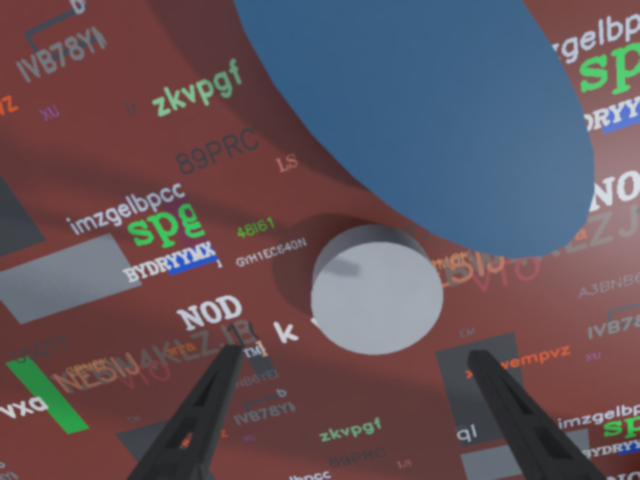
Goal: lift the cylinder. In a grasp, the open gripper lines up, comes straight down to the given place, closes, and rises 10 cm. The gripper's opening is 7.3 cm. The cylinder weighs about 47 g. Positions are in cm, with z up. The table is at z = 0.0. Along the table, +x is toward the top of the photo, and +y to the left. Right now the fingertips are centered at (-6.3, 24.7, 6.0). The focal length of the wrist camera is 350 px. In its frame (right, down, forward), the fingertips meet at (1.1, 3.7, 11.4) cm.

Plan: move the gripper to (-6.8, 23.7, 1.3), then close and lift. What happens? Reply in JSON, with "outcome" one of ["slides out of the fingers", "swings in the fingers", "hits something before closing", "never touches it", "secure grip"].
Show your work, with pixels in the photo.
Open fingertips: (290, 290) and (451, 293)
Their height above the table: 1.3 cm
Way in: clear.
The fingers overlap it by 0.8 cm from their tips.
Width at the pads: 5.6 cm
Once gripped, the pads press on it head-on.
Weight: about 47 g
Center of mass: (373, 290), 0.0 cm horizontally from the middle of where it's gripped
The pads can hold that.
Answer: {"outcome": "secure grip"}
